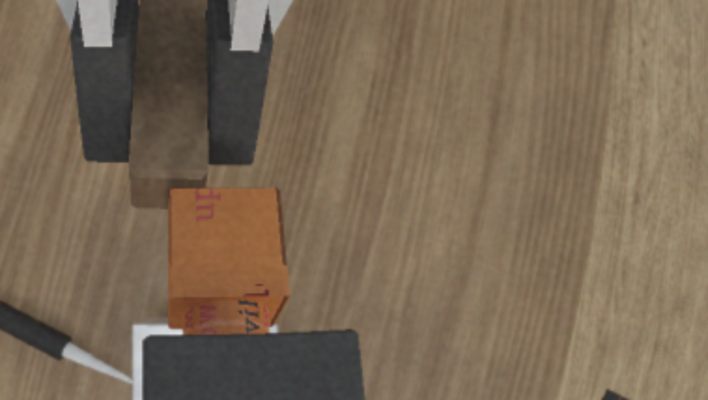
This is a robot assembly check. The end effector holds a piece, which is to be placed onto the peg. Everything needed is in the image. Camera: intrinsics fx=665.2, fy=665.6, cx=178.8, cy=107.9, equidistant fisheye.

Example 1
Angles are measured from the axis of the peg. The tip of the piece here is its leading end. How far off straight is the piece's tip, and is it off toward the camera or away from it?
2°, toward the camera

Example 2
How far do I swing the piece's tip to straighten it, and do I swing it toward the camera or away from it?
2°, away from the camera

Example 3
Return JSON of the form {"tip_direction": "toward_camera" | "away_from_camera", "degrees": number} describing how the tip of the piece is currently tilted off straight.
{"tip_direction": "toward_camera", "degrees": 2}

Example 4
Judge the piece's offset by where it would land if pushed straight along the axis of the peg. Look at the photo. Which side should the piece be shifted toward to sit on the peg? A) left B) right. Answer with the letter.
A

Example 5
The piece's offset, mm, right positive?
8.6 mm

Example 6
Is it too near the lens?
No
